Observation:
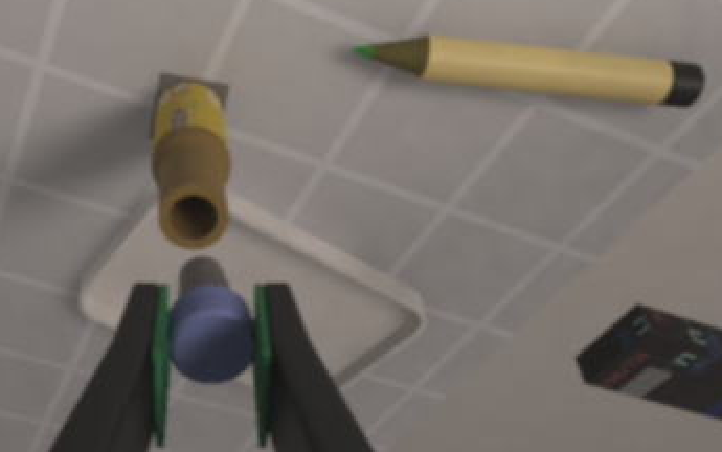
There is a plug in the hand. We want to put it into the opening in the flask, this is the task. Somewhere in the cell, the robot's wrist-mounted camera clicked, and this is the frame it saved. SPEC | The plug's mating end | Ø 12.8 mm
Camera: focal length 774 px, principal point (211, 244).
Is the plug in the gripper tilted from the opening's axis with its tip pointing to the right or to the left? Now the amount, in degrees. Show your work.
Tip at (201, 276)
30 mm back along its center line: (213, 346)
If it were straight, that would be at (205, 347)
The difference has a component of 7.8 px to the right
At about 5.01 px/mm, that's 7.8 / 5.01 = 1.6 mm
Its rear end leans asin(1.6 / 30) = 3° that way, so its tip points to the left
Answer: Left, 3°

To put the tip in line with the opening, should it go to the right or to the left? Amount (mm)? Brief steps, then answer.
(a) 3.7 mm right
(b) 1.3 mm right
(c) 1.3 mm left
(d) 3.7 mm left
Tip at (201, 276), opening at (193, 217)
Gap along the axis ≈ 30.6 mm
Pushed straight in, it lands at (198, 222)
Its miss has a component of 4.9 px to the right
Scale that way ≈ 3.71 px/mm
Offset = 4.9 / 3.71 = 1.3 mm
Answer: c

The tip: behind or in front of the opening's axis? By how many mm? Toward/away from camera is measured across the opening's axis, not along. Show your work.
Tip at (201, 276), opening at (193, 217)
Gap along the axis ≈ 30.6 mm
Pushed straight in, it lands at (198, 222)
Its miss has a component of 5.3 px away from the viewer
Scale that way ≈ 3.39 px/mm
Offset = 5.3 / 3.39 = 1.6 mm
Answer: Behind, 1.6 mm
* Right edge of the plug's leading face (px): (224, 274)
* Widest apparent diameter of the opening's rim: 49 px
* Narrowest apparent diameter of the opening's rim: 45 px
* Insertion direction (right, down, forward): [-0.04, -0.44, 0.90]
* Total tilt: 3°
